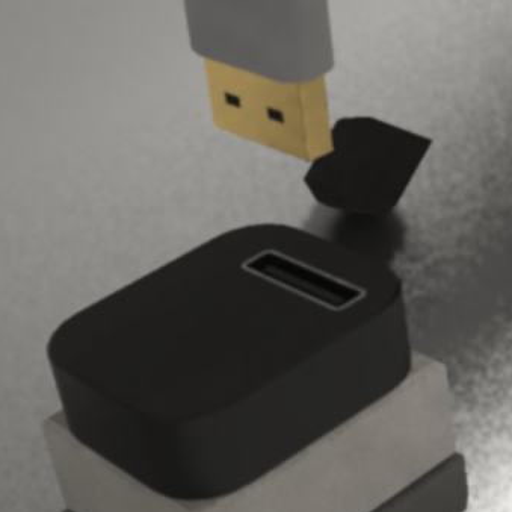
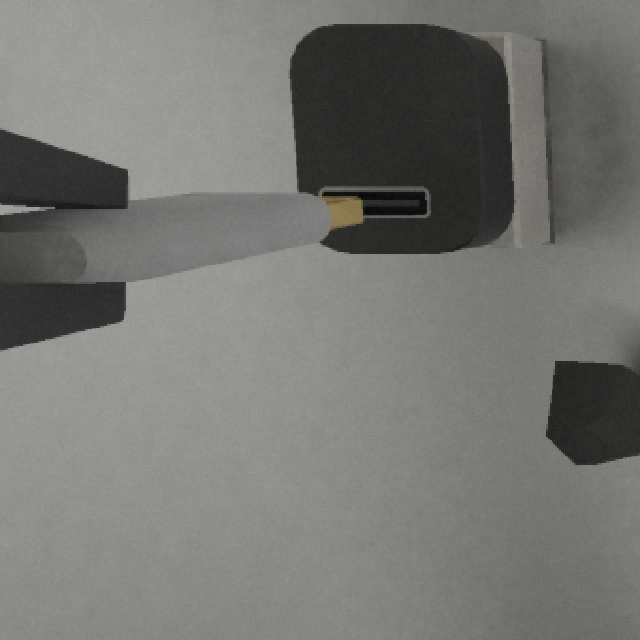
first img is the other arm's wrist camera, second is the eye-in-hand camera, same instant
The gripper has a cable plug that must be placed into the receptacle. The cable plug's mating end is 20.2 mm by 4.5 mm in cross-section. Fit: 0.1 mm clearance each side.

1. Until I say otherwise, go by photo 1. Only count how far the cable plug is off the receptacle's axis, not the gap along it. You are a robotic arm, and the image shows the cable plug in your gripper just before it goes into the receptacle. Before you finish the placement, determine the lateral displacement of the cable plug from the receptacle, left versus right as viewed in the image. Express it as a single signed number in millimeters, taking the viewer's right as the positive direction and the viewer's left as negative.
-1 mm
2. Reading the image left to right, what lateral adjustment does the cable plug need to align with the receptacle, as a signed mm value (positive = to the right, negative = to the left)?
+1 mm
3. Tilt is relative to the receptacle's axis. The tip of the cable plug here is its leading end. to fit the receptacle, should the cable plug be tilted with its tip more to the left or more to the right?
right
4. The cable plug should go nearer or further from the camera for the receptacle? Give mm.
Nearer, 1 mm.
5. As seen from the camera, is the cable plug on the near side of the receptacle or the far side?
far
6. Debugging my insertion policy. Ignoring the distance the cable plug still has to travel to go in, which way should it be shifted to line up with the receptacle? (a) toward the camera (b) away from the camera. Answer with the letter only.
a
